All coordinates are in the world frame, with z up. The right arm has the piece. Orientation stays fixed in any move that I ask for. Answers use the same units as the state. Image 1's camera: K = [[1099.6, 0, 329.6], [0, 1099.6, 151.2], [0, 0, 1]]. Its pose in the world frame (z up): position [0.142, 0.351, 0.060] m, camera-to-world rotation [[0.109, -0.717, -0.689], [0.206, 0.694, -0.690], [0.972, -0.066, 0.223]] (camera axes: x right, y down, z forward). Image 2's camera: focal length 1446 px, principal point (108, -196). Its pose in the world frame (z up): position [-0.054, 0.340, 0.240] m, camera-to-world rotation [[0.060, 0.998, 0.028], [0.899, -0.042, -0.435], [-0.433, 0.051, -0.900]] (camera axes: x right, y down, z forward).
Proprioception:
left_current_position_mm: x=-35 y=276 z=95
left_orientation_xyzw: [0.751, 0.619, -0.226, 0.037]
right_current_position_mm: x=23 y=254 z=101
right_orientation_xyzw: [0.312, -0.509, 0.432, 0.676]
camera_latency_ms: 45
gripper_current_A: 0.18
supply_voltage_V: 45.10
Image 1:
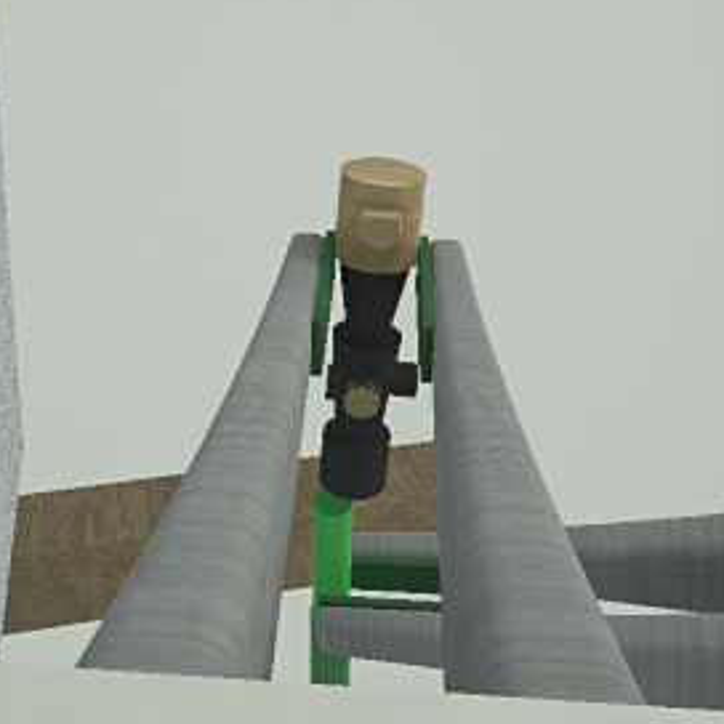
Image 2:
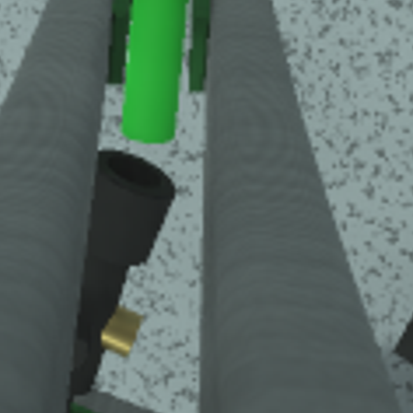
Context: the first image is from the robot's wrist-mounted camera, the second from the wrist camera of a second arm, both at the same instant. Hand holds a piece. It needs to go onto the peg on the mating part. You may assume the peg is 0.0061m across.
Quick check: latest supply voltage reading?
45.10 V
